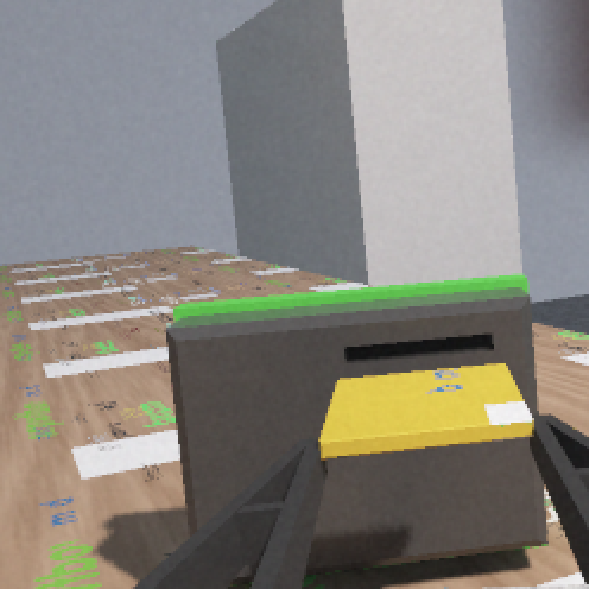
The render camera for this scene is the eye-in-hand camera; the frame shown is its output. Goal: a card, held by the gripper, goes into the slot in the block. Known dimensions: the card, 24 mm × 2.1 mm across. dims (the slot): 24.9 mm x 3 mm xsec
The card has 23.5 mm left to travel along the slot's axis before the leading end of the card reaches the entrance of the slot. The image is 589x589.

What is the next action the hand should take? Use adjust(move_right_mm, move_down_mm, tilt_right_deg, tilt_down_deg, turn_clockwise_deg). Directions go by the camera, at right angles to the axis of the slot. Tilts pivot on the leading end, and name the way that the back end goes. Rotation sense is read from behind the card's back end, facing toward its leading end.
adjust(0.1, 0.0, 1, 0, 0)
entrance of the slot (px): (419, 349)
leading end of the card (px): (423, 378)
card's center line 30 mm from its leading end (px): (427, 434)
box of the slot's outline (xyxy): [343, 333, 493, 365]
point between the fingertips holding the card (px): (428, 443)
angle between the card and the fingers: 0°
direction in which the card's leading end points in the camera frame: [-0.14, -0.11, 0.98]
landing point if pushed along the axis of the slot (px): (419, 348)
